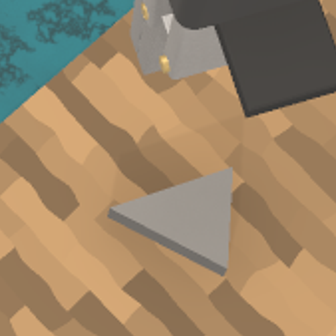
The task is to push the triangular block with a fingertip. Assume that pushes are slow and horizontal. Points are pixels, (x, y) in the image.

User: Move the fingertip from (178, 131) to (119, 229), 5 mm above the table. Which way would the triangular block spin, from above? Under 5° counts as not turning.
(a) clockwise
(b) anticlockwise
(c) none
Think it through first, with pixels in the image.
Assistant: In the image, it goes mostly down.
The center of mass is at (188, 218).
The push's line passes left of the center of mass.
Pushing down, left of the center of mass, turns it counterclockwise.
Answer: b
